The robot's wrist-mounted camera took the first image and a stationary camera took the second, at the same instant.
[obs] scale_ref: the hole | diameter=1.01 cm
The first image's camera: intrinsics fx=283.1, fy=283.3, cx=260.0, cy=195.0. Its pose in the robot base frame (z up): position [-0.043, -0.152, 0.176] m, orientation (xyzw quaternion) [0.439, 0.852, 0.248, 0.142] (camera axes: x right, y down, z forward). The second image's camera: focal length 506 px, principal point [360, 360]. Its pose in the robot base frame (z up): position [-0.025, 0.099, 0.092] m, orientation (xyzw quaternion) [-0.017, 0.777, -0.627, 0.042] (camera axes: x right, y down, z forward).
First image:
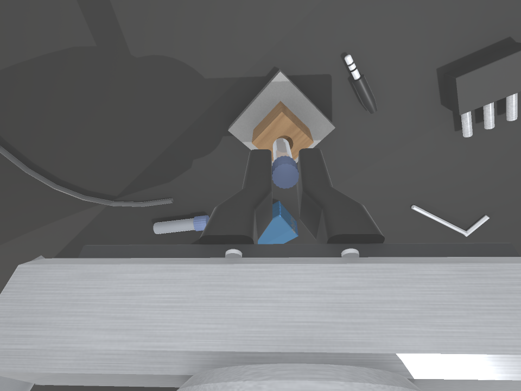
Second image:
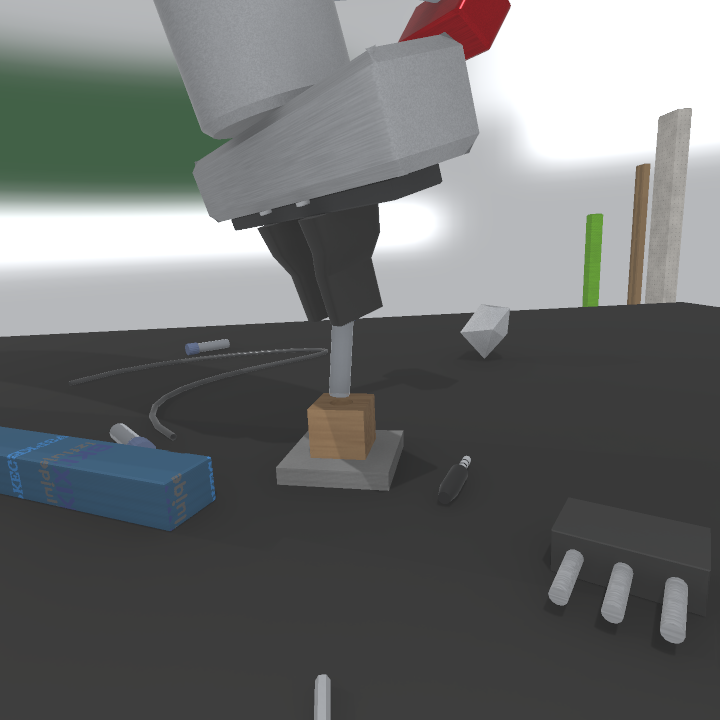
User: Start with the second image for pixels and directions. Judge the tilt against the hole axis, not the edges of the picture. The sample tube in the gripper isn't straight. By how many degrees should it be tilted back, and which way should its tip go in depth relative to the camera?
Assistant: 2.6°, tip away from the camera
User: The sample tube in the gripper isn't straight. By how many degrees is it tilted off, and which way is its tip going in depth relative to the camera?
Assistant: 2.6°, tip toward the camera
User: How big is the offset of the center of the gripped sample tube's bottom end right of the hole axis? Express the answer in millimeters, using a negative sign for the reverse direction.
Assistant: -0.7
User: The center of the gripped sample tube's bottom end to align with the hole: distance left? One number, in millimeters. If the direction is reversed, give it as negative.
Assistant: -0.7
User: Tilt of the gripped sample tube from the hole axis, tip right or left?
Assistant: left
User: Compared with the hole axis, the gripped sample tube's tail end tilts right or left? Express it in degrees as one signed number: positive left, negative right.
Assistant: -5.6
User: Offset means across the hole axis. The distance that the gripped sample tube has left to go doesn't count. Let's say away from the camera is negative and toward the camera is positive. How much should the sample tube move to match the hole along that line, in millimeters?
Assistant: +1.7 mm
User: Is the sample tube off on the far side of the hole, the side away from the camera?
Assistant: Yes
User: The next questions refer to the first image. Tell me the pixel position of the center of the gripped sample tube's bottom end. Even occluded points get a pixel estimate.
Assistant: [280, 145]
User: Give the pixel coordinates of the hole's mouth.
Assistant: [284, 144]
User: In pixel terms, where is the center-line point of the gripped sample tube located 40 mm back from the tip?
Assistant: [285, 174]
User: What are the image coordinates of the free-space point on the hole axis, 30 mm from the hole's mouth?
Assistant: [286, 169]
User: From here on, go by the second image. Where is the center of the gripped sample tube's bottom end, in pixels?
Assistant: [339, 395]
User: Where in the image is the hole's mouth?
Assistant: [341, 402]
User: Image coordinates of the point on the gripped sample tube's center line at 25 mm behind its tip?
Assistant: [342, 337]
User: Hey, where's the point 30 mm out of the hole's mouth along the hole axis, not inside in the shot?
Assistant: [337, 333]
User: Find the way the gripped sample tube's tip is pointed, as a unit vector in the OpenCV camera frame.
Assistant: [-0.05, 0.99, 0.16]
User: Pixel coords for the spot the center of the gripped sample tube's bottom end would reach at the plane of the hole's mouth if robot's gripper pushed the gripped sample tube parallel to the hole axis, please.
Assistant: [339, 401]
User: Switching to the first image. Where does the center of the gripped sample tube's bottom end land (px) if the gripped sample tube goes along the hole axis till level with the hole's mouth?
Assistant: [280, 143]
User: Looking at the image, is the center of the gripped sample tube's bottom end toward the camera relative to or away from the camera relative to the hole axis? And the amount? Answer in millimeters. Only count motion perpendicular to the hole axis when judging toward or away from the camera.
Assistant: toward, 0.5 mm
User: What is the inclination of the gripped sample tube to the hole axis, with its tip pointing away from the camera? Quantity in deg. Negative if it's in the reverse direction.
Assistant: 6.1
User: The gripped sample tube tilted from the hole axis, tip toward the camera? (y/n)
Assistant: no
